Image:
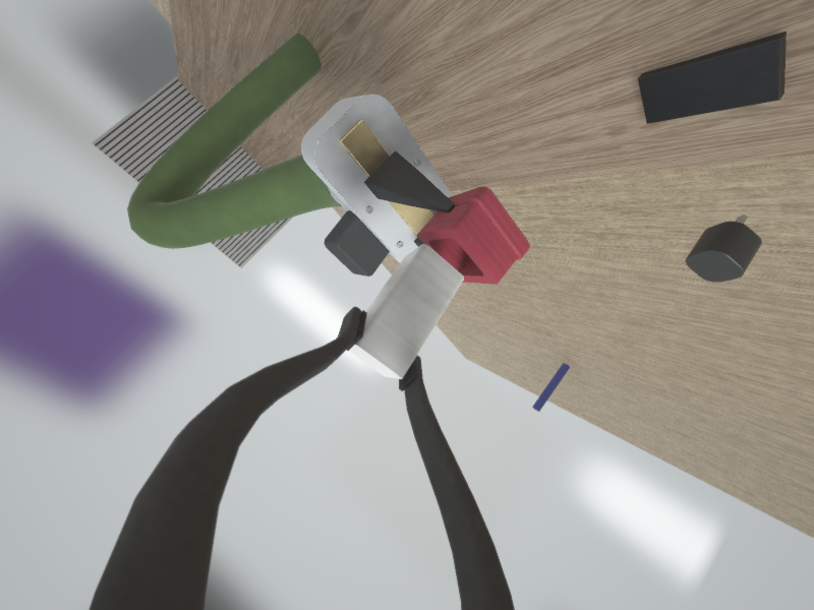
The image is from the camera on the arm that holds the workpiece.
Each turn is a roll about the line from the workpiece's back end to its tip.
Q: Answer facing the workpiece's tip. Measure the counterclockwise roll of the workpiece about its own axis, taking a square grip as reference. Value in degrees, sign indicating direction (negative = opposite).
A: -4.6
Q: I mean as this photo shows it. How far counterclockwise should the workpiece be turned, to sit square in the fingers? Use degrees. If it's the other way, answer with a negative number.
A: -4.6
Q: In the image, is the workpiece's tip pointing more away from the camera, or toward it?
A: away
